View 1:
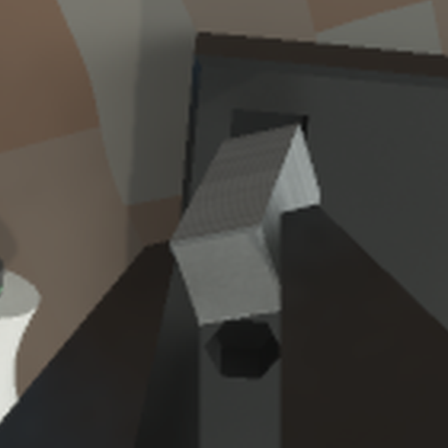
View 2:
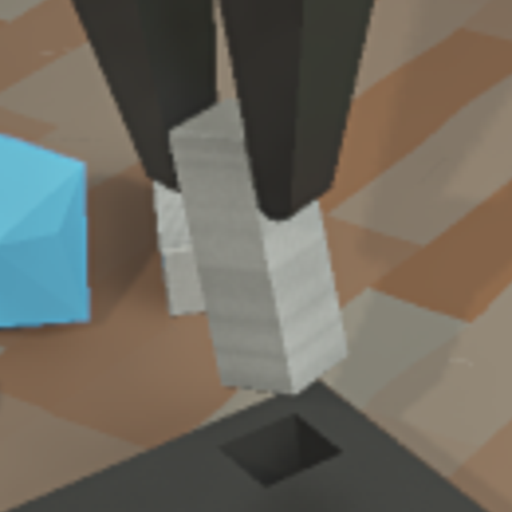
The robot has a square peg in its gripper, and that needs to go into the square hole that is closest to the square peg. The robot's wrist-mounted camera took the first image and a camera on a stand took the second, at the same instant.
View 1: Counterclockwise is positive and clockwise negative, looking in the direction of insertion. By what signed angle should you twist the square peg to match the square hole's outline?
-22.6°
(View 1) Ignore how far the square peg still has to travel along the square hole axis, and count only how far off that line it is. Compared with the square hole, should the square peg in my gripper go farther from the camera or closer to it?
It should go farther from the camera.
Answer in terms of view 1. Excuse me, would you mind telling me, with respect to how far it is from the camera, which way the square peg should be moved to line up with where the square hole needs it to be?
Farther from the camera
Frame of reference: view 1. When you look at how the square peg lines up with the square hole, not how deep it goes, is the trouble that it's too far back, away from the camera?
No
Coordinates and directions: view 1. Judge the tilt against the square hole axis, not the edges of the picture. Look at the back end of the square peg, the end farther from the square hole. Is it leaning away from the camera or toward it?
Toward it
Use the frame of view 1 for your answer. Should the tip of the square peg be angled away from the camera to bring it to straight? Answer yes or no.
no
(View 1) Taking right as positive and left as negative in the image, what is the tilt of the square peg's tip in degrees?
10.2°
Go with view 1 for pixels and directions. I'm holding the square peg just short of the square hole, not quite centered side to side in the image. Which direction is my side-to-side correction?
Leftward.
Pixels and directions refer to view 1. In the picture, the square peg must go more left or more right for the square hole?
More left
